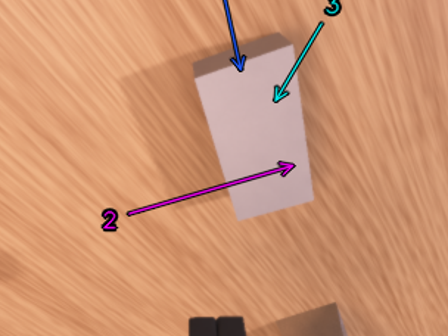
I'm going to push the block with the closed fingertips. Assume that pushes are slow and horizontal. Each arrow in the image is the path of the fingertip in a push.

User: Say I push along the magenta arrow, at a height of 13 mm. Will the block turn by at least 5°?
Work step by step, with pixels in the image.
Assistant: The push goes from (128, 213) to (292, 165).
In the image, it goes mostly right.
The center of mass is at (256, 135).
The push's line passes below the center of mass.
Pushing right, below the center of mass, turns it counterclockwise.
Answer: Yes
